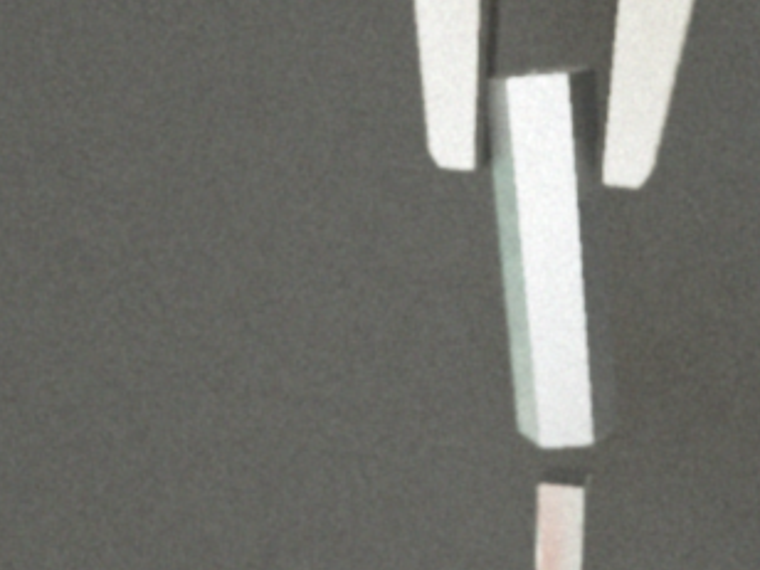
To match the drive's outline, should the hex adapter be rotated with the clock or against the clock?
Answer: against

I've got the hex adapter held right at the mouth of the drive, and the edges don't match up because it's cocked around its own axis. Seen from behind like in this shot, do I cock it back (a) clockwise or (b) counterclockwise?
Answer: b

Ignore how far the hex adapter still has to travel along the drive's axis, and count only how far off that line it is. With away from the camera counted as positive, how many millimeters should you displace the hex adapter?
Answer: -2.1 mm

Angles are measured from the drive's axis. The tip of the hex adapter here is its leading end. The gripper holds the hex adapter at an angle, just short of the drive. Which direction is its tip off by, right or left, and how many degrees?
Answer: Right, 6 degrees

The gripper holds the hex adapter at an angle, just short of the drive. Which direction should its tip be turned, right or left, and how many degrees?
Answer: Left, 6 degrees
